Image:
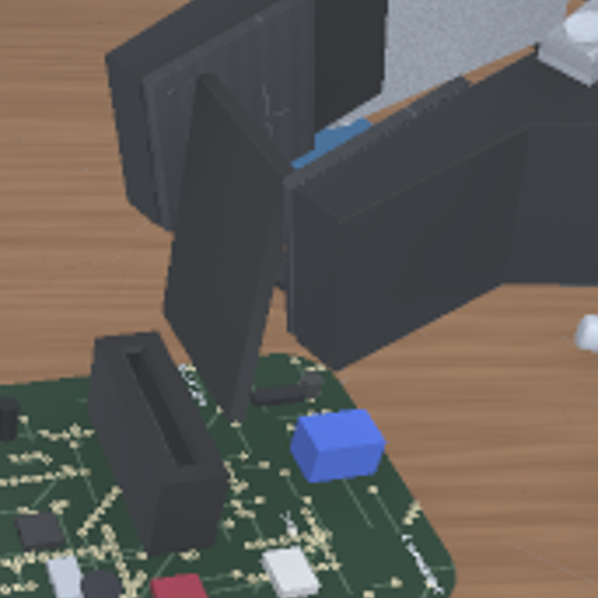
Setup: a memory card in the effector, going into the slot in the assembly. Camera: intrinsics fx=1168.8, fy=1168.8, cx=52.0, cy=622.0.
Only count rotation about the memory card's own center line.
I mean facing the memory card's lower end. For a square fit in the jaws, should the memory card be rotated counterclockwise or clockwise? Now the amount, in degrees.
15 deg clockwise
